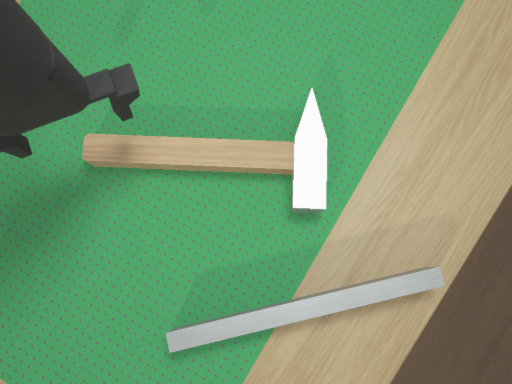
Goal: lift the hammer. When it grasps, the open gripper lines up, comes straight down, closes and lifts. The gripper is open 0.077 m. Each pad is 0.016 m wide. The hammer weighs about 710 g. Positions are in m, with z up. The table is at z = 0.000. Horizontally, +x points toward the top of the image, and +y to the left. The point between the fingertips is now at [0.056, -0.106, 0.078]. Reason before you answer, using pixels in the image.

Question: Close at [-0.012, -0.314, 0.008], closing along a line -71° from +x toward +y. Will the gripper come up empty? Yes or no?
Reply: Open fingertips: [279, 234] and [354, 207]
Their height above the table: 0.008 m
Way in: clear.
The fingers overlap it by 0.022 m from their tips.
They only catch its edge, so the first finger pushes it aside.
Answer: Yes
